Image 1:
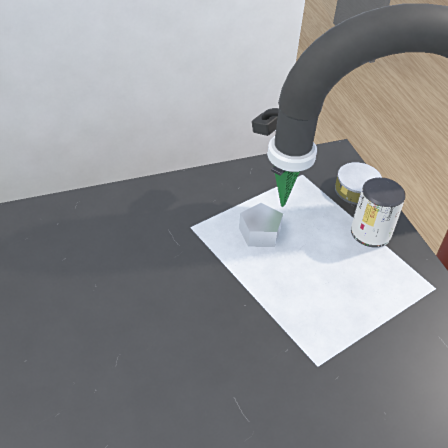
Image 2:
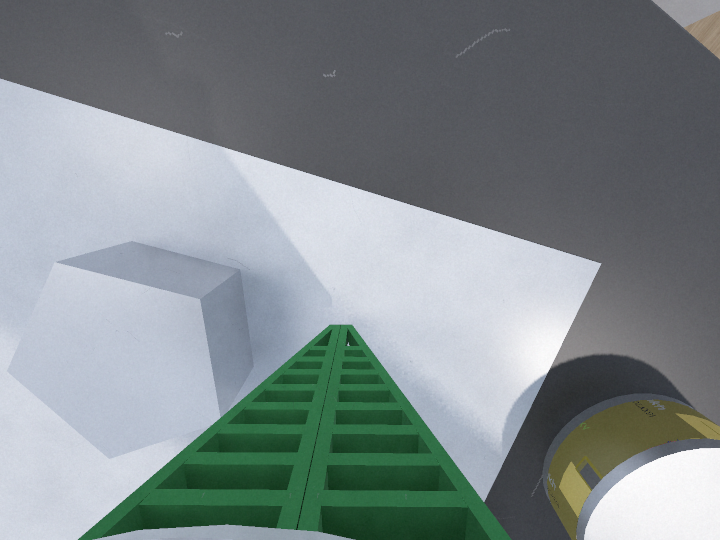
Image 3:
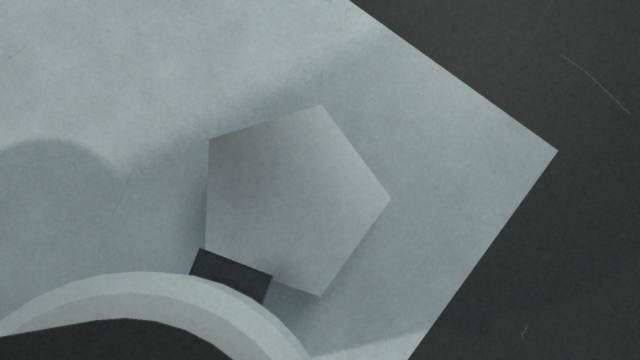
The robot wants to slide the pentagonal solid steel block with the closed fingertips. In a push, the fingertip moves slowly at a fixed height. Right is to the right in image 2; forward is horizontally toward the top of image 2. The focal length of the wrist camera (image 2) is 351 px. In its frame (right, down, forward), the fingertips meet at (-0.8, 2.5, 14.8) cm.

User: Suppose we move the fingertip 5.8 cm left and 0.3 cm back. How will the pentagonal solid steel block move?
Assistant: It slides along with almost no turn.

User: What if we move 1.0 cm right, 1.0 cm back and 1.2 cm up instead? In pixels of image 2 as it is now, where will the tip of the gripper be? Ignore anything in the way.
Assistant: (365, 365)

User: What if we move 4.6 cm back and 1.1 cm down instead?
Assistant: (343, 407)

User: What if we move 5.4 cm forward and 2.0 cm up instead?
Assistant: (334, 201)
